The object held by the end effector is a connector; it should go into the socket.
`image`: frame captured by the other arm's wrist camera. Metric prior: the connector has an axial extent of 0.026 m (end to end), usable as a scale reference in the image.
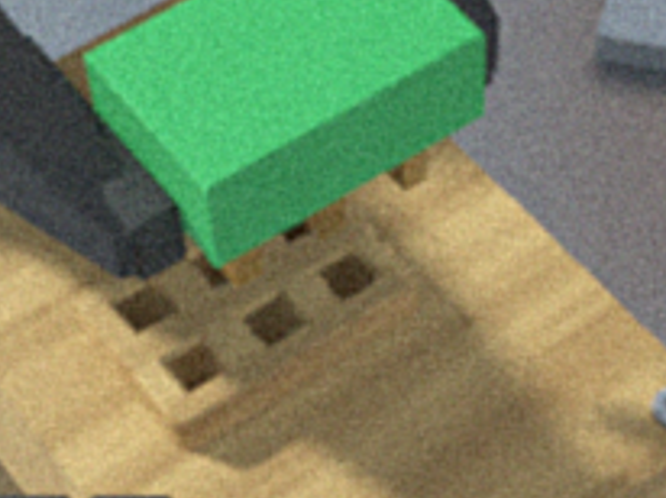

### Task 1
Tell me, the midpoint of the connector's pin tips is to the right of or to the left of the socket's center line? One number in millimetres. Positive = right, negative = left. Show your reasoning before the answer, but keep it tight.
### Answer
Lower end at (297, 192), socket at (245, 288)
Gap along the axis ≈ 25.1 mm
Pushed straight in, it lands at (309, 316)
Its miss has a component of 59.9 px right
Scale that way ≈ 7.7 px/mm
Offset = 59.9 / 7.7 = 7.8 mm
Answer: 7.8
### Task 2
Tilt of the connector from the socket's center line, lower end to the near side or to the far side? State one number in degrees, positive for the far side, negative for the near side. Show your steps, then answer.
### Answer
If it were straight, the connector would be seen about 40° from end-on
It's seen about 40° from end-on
Its back end leans 40 - 40 = 0°
Answer: 0
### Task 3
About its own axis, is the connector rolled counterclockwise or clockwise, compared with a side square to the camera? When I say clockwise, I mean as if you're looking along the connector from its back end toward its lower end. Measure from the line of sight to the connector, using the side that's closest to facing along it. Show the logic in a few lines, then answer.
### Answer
Across its lower end, its midline runs from (201, 247) to (390, 139)
Square to the camera, that would run from (183, 203) to (411, 181)
So it's rolled about 30° counterclockwise
Answer: Counterclockwise
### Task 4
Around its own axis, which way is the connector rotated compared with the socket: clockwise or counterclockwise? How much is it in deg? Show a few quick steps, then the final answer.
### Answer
Across its lower end, its midline runs from (201, 247) to (390, 139)
Matched to the socket, that would run from (202, 247) to (389, 138)
So it's rolled about 1° clockwise
Answer: 1° clockwise
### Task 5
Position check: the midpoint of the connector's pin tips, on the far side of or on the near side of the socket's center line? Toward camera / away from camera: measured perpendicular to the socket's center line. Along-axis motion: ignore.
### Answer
Near side
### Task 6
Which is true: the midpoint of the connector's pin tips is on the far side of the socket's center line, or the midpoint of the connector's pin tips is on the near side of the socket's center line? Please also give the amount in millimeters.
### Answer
5.6 mm to the near side
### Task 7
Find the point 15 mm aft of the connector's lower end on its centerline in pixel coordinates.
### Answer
(289, 108)
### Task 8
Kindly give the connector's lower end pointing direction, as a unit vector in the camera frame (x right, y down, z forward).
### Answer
[0.06, 0.58, 0.81]
